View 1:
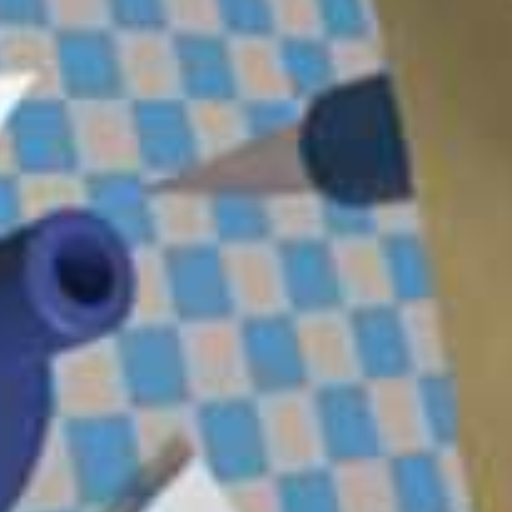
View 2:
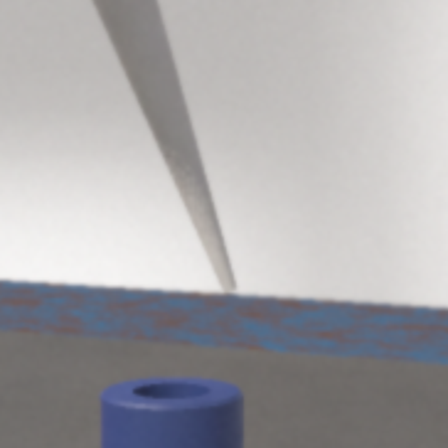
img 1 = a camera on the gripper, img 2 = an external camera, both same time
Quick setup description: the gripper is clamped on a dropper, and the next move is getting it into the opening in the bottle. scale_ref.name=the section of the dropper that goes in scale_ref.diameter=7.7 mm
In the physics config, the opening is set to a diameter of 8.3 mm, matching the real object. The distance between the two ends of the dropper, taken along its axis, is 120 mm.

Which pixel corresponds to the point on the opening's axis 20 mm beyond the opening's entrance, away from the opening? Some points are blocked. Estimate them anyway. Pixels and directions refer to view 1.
(194, 219)
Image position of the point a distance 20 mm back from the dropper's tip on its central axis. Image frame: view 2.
(166, 113)
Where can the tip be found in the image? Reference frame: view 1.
(152, 191)
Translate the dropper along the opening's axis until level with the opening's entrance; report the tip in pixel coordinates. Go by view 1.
(99, 218)
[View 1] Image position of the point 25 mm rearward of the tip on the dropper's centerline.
(257, 167)
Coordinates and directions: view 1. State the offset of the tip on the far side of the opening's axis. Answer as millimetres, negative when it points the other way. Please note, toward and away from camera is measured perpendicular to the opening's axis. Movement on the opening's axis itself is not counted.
5.2
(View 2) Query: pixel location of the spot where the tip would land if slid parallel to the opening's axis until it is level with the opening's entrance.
(231, 385)
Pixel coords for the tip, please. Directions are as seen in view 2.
(230, 290)
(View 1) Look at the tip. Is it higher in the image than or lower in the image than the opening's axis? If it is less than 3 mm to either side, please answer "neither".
higher
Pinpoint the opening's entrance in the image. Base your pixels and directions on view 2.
(171, 390)
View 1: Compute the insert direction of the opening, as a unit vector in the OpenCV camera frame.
[-0.53, 0.38, 0.76]
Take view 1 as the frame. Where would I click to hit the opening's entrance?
(84, 270)
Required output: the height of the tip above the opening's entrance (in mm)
10.2
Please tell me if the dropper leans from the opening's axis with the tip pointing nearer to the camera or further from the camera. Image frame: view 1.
further
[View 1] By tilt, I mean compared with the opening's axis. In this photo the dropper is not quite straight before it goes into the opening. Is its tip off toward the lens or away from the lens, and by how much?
Away from the lens, 18.1°
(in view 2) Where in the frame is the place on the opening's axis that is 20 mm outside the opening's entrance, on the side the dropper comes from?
(168, 203)
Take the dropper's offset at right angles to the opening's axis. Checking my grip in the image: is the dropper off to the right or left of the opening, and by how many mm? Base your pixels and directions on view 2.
Right, 6.4 mm
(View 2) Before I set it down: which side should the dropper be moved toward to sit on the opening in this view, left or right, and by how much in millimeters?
Left, 6.4 millimeters
